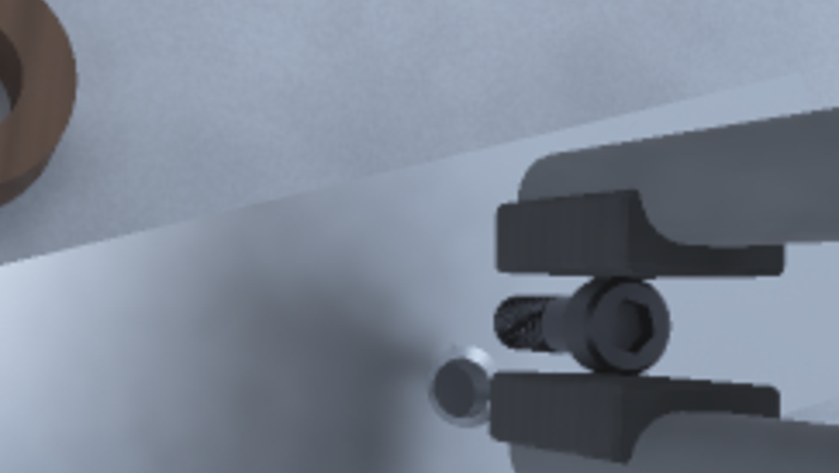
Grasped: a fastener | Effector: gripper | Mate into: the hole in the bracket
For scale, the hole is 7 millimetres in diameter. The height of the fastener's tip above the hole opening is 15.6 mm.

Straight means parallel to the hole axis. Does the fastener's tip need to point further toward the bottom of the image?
Yes

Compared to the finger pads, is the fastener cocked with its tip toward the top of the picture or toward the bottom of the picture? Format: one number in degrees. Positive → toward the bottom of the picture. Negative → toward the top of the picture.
0

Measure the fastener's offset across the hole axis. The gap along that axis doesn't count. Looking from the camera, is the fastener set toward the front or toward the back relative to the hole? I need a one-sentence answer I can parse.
It is set toward the back.

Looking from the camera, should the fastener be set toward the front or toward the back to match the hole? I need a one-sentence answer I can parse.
It should be set toward the front.

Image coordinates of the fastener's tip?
(517, 322)

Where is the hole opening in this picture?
(466, 386)

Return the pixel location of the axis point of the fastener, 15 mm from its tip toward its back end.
(582, 324)

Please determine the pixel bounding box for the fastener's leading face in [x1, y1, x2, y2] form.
[492, 295, 541, 349]

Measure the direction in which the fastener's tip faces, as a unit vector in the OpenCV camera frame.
[-0.38, -0.02, 0.92]

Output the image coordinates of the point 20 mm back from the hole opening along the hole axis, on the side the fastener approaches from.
(529, 366)

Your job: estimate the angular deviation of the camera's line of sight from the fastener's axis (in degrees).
25 degrees

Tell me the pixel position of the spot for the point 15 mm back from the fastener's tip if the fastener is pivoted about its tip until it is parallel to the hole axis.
(571, 301)

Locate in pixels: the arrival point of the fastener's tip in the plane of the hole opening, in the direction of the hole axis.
(468, 341)
